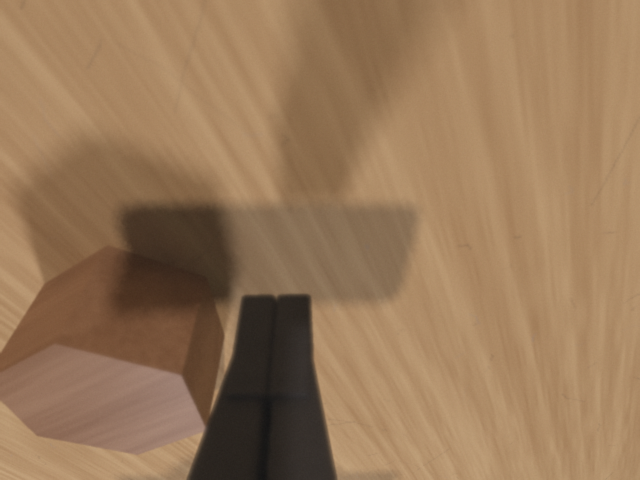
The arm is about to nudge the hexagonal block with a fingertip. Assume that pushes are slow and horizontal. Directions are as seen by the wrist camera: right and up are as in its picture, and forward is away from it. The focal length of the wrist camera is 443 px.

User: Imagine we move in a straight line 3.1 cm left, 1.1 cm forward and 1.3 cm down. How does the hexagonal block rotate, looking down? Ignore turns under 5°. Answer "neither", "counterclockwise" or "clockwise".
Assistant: neither

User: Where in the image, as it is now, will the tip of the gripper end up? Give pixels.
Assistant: (158, 366)

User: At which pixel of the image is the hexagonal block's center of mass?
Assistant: (123, 354)

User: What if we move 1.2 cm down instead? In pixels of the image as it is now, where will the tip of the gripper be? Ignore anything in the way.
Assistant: (279, 375)
